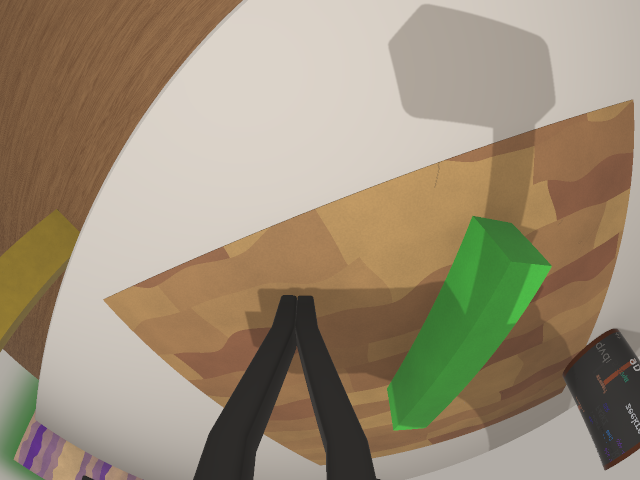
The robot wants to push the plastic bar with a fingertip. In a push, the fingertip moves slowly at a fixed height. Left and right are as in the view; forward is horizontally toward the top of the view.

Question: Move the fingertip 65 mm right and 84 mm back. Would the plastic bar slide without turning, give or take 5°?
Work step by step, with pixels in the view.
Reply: The push goes from (298, 309) to (404, 394).
In the view, it goes mostly right.
The center of mass is at (449, 349). Projected to the push's height, it's at (443, 334).
The push's line passes below the center of mass.
Pushing right, below the center of mass, turns it counterclockwise.
Answer: No

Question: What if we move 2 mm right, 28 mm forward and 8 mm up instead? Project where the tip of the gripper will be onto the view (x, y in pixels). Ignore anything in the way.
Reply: (299, 269)

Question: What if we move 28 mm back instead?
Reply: (300, 347)

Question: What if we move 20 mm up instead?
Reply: (295, 345)

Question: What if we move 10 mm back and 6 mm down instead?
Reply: (299, 315)

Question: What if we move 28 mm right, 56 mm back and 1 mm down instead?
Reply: (352, 374)
